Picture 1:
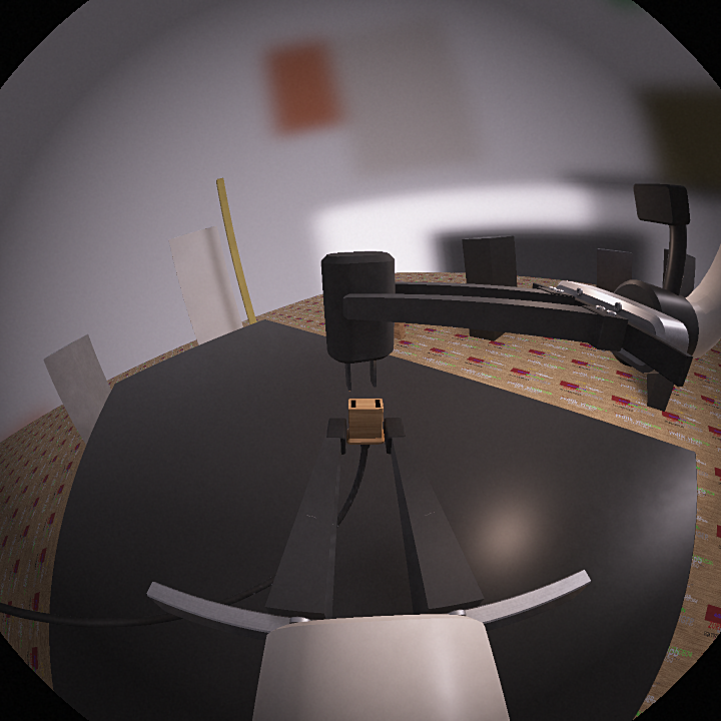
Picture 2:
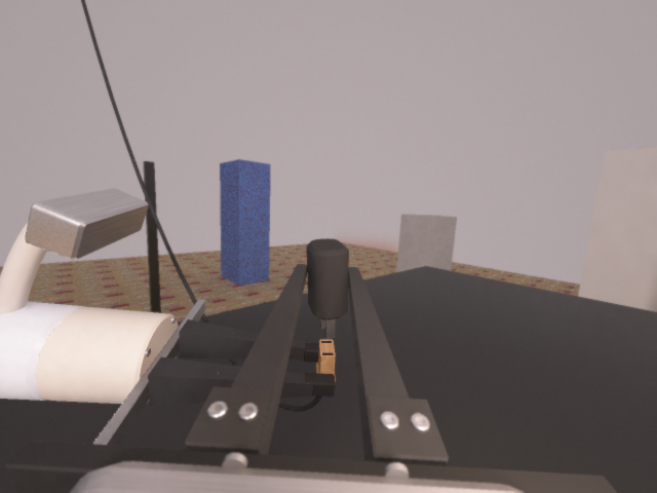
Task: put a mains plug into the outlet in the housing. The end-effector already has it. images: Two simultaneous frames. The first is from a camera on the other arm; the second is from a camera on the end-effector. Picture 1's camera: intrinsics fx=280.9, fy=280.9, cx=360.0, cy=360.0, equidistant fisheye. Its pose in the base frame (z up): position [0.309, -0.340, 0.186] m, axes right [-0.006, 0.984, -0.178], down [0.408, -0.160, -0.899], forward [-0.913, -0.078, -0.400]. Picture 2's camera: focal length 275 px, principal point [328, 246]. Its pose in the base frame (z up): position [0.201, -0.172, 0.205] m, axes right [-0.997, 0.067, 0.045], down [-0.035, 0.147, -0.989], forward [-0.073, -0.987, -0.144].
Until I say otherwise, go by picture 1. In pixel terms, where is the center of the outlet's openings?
[365, 403]
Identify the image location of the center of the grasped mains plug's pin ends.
[361, 386]
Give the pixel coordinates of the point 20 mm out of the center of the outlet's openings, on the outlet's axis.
[366, 369]
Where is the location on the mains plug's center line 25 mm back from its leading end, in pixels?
[359, 340]
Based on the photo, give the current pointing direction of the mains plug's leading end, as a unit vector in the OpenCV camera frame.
[0.02, 0.89, 0.46]
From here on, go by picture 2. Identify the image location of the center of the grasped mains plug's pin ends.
[327, 332]
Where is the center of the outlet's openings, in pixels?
[327, 347]
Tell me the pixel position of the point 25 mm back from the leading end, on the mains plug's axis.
[327, 300]
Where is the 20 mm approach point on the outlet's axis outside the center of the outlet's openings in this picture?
[328, 323]
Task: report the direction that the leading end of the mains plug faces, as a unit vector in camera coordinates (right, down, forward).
[0.00, 0.95, 0.30]
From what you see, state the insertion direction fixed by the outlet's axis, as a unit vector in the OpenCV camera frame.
[-0.06, 0.95, 0.32]
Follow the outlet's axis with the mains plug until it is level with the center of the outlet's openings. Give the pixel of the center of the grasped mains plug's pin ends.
[326, 345]
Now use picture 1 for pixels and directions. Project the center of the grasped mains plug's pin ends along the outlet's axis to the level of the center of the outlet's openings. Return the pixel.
[361, 403]
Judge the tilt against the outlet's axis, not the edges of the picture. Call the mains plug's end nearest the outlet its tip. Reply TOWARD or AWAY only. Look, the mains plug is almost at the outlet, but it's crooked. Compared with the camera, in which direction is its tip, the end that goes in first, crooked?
AWAY
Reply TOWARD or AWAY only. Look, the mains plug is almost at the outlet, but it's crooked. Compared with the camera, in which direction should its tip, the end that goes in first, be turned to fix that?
TOWARD
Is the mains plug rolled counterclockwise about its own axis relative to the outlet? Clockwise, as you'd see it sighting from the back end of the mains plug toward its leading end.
yes
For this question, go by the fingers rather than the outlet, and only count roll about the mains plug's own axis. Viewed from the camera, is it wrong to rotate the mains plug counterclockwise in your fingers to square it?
Yes
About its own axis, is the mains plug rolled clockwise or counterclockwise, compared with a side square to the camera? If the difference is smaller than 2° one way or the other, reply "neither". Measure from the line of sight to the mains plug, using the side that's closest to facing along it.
counterclockwise
